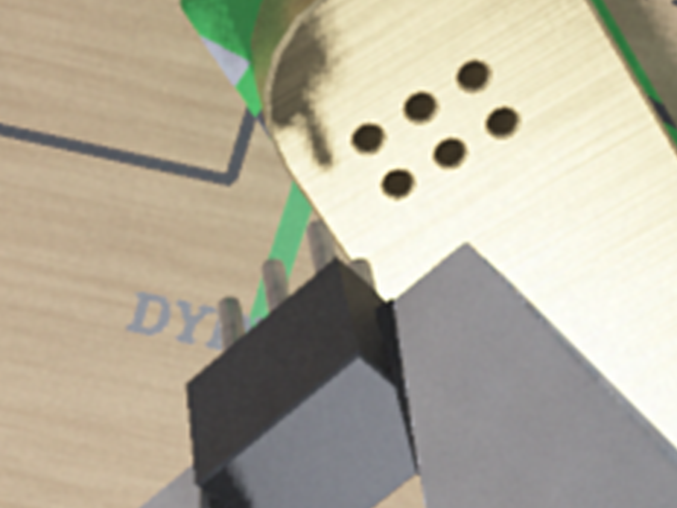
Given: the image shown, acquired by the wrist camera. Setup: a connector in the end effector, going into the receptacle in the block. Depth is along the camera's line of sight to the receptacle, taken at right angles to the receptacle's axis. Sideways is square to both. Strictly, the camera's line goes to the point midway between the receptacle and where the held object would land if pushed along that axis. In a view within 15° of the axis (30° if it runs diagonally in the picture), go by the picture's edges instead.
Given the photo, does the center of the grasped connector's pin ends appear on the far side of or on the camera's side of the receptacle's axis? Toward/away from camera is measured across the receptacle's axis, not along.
Far side

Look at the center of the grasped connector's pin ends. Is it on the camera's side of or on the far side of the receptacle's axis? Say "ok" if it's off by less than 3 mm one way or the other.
Far side

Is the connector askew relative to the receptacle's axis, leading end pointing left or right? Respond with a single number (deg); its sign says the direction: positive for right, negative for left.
2

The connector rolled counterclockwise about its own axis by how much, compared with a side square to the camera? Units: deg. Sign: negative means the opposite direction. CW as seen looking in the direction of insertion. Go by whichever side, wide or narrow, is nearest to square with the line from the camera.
34

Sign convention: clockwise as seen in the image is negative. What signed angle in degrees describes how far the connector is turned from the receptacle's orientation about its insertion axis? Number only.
13

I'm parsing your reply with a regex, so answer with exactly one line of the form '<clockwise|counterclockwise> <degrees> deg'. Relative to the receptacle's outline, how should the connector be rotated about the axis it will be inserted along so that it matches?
clockwise 13 deg

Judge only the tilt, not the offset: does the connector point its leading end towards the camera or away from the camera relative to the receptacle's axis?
Towards
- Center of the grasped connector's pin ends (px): (294, 286)
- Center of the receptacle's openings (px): (435, 131)
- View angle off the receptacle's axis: 26°
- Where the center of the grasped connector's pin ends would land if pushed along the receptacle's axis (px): (284, 245)
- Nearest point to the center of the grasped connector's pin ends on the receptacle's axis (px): (451, 168)
